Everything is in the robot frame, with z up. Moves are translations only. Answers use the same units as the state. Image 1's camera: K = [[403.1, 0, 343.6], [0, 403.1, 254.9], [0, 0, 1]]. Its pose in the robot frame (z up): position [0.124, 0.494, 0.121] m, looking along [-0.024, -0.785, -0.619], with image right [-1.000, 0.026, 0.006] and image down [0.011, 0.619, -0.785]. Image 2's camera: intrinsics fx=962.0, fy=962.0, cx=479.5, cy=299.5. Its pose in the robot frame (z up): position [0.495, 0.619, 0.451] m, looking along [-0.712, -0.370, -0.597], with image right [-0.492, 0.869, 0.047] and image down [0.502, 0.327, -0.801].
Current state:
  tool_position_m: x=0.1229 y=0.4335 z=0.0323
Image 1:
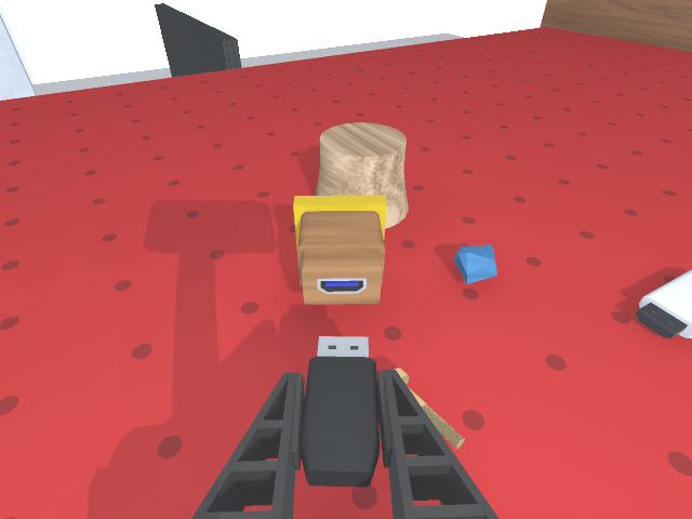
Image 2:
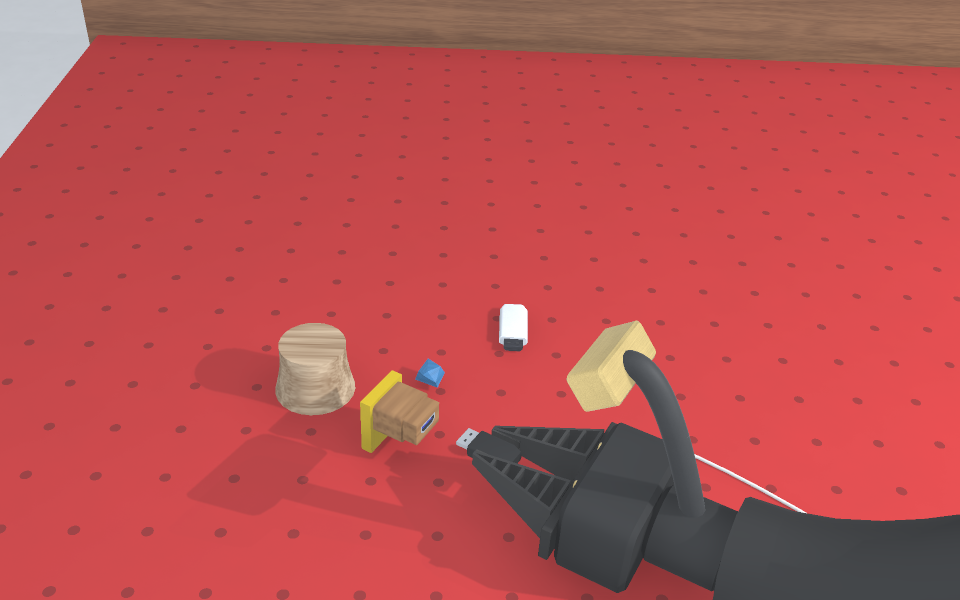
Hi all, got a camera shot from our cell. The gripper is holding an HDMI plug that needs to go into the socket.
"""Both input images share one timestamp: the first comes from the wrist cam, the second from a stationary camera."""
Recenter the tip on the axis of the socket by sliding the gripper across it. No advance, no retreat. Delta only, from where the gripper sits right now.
x=-0.0001 y=0.0000 z=-0.0014
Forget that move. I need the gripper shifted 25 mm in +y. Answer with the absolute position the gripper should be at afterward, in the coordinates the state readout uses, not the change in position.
x=0.1229 y=0.4585 z=0.0323
